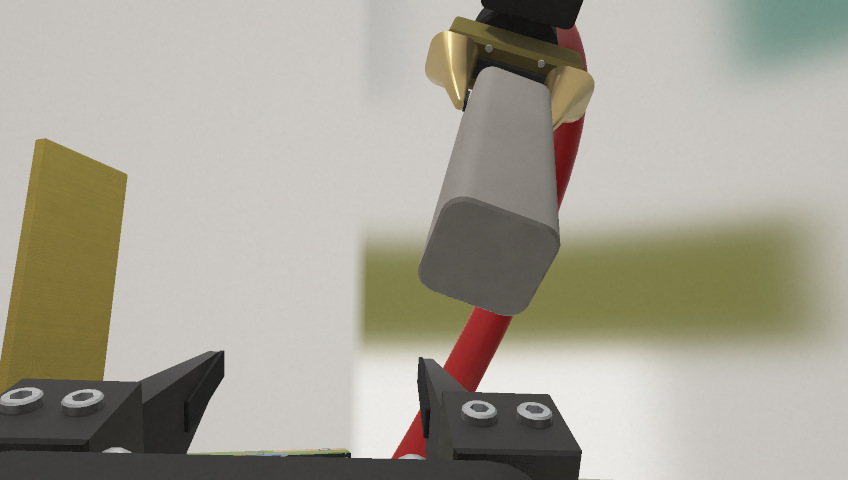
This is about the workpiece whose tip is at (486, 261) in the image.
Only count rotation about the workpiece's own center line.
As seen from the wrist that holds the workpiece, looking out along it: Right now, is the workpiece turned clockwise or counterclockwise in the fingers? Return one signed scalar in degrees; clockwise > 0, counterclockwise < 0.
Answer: -4

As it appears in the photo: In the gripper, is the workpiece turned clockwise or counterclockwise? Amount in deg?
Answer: 4° clockwise
